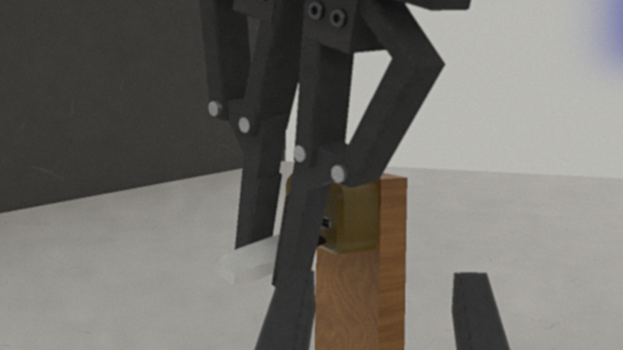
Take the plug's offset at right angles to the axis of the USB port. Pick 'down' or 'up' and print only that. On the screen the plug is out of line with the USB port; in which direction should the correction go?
up
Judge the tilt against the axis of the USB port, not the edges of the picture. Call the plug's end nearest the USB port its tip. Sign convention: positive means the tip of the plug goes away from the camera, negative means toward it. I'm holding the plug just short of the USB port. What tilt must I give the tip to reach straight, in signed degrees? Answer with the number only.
-17
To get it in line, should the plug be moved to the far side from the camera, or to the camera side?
To the camera side, 1.8 mm.
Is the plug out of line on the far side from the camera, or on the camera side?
On the far side from the camera, 1.8 mm.
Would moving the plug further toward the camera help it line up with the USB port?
Yes
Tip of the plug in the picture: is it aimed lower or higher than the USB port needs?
higher
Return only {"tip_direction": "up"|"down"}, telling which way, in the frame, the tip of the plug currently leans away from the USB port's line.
{"tip_direction": "up"}
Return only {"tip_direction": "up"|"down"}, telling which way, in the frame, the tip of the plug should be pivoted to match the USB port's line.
{"tip_direction": "down"}
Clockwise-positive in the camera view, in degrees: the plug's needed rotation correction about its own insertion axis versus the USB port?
-19°
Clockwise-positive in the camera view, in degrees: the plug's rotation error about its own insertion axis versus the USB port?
19°
